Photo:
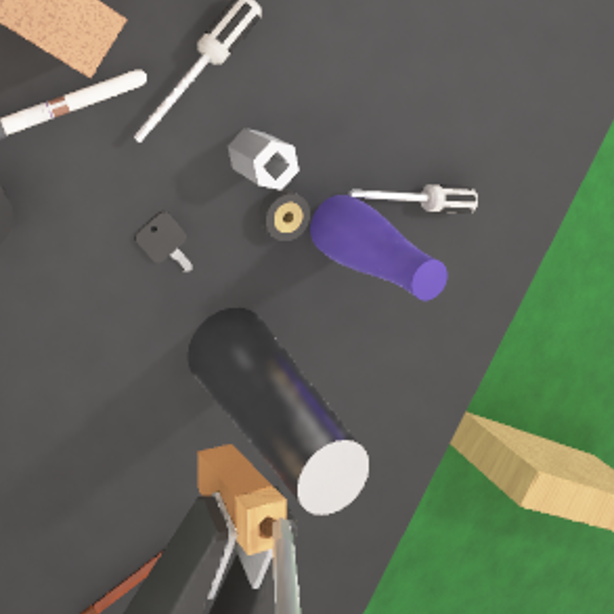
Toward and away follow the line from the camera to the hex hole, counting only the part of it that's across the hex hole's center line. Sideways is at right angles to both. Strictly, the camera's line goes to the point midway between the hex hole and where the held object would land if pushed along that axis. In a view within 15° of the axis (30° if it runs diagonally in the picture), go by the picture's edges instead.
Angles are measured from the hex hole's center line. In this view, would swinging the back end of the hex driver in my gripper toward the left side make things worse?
Yes
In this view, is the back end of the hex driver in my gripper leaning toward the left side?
Yes
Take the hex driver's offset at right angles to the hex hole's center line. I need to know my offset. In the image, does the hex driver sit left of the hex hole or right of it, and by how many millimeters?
Right of it, 2.9 mm
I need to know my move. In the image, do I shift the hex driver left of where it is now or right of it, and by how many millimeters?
Left of it, 2.9 mm
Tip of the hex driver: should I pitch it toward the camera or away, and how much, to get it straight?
Toward, 16.0°
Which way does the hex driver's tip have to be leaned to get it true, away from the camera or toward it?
Toward
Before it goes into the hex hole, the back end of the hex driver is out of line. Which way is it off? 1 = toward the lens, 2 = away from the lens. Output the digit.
1
